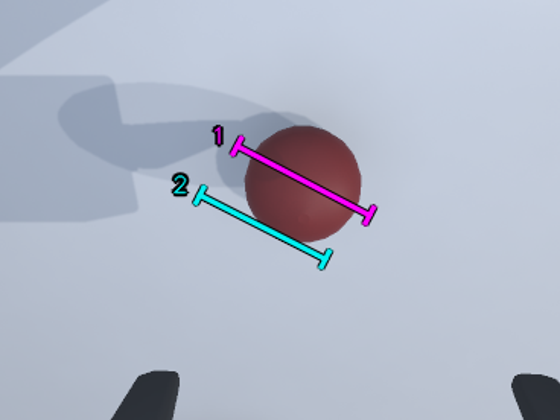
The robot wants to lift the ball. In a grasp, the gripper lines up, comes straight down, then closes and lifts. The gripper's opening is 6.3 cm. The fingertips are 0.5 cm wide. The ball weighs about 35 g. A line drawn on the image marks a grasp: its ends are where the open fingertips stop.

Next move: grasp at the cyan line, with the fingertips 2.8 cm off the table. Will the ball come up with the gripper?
No
